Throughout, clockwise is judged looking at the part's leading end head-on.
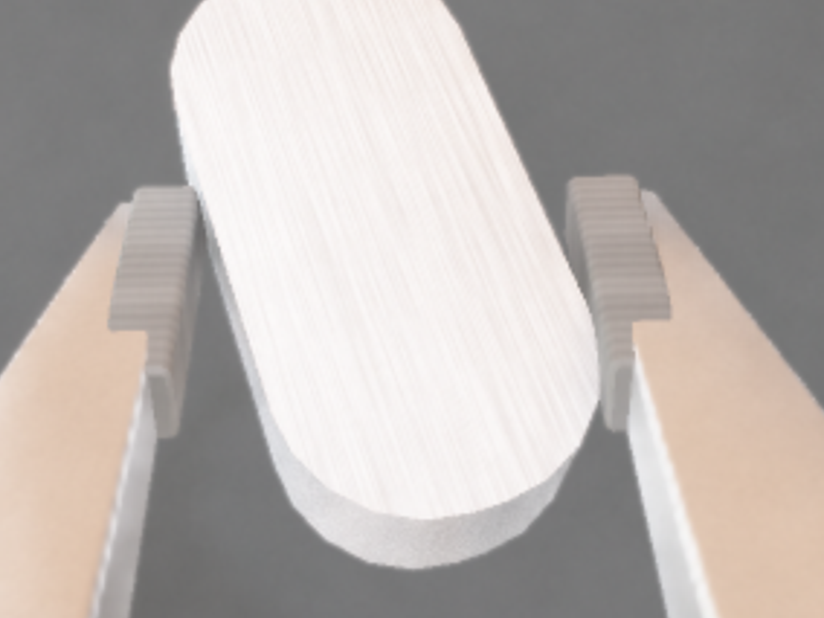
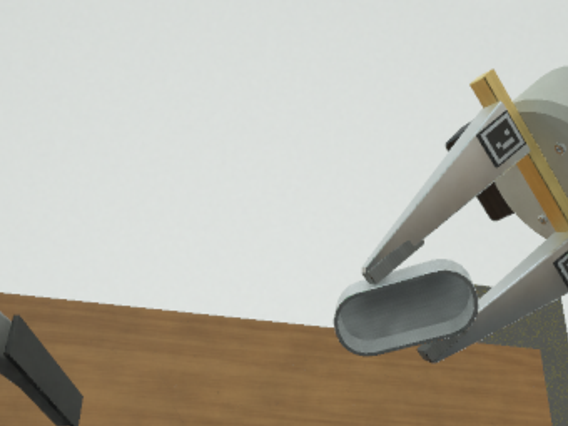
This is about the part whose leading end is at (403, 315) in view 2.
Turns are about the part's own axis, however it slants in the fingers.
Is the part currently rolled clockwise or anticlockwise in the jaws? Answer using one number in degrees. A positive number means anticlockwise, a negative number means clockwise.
-17.9
